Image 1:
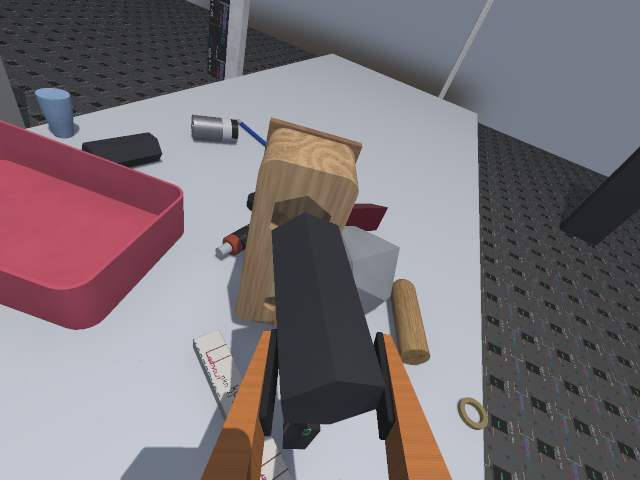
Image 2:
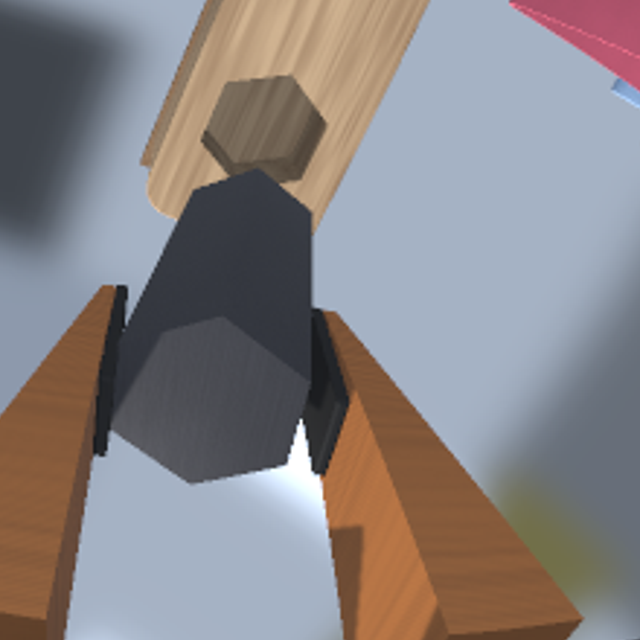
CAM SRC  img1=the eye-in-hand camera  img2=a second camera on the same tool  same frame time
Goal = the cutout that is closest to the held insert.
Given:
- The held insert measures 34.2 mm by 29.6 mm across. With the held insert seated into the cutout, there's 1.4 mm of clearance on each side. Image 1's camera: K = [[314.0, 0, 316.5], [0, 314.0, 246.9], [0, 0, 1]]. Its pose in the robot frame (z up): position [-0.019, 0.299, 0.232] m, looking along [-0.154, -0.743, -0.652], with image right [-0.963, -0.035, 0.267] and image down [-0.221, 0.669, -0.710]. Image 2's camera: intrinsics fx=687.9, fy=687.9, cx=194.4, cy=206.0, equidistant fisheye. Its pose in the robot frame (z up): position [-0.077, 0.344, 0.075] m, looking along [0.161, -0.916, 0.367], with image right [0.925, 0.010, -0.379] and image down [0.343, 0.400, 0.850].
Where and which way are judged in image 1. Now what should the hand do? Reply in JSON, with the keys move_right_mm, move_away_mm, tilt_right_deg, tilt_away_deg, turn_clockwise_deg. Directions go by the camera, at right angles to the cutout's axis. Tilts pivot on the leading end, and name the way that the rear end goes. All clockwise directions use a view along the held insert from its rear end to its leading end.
{"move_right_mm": -3.8, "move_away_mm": 16.1, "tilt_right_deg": -10, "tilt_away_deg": -1, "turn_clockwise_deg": 14}
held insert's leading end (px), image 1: (305,241)
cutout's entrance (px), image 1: (299,222)
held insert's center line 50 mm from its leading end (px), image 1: (321,339)
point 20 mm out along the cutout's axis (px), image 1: (297,245)
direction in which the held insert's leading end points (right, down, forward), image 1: [-0.14, -0.69, 0.71]
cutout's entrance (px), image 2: (264,132)
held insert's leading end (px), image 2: (246,232)
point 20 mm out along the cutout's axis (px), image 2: (272,155)
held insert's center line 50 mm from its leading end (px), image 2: (222,336)
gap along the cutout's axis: 35.1 mm
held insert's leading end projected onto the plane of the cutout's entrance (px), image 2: (238,180)
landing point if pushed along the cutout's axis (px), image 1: (308,199)
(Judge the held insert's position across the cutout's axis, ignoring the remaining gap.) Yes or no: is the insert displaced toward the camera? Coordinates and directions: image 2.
No
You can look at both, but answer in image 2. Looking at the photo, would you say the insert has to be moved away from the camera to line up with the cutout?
No
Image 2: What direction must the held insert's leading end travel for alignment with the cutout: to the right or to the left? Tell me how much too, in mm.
right, 10.8 mm
